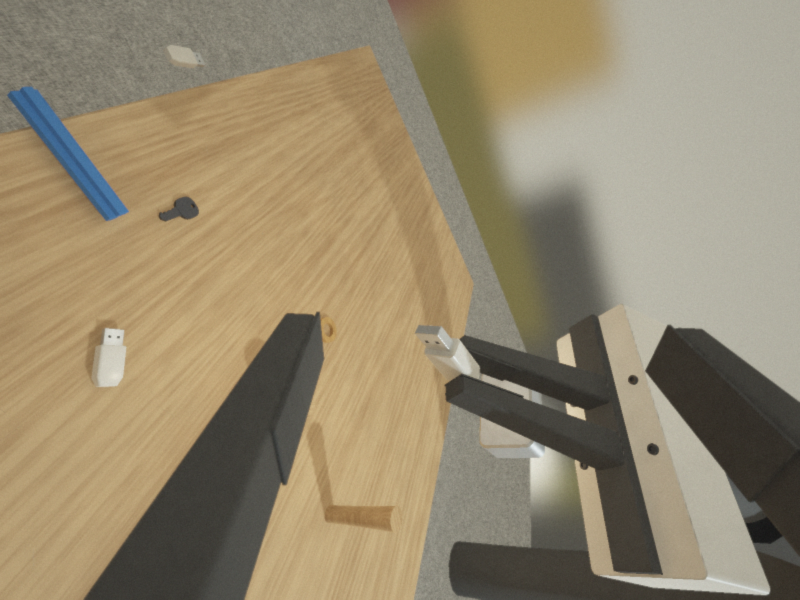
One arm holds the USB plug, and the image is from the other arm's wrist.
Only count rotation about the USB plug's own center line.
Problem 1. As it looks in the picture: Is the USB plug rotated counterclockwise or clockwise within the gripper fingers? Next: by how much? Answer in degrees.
Clockwise, 17 deg
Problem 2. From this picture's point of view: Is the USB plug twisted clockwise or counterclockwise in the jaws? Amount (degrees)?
Clockwise, 17 deg
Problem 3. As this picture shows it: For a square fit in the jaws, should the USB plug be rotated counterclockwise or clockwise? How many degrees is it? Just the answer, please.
Counterclockwise, 17 deg
